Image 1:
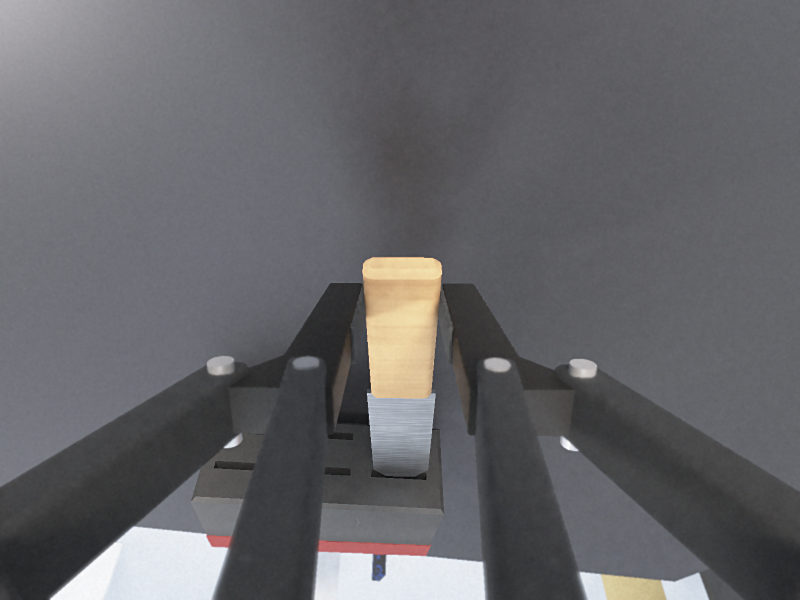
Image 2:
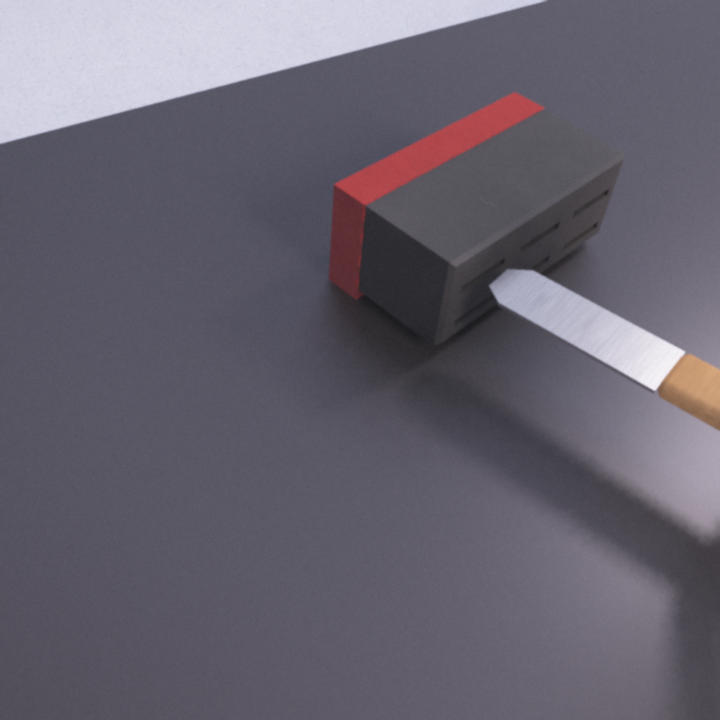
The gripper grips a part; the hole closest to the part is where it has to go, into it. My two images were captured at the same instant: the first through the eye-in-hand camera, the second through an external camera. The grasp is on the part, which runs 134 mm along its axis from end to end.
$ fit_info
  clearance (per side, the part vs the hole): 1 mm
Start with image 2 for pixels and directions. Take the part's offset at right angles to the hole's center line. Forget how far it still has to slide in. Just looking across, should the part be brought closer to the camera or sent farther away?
farther away
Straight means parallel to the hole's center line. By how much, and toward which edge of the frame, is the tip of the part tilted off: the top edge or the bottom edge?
5° toward the bottom edge
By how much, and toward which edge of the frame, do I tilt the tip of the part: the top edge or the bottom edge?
5° toward the top edge
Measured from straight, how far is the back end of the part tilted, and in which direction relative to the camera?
4°, away from the camera
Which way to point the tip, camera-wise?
Away from the camera.
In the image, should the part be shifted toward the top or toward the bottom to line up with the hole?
Toward the bottom
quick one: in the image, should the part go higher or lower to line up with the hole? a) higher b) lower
b
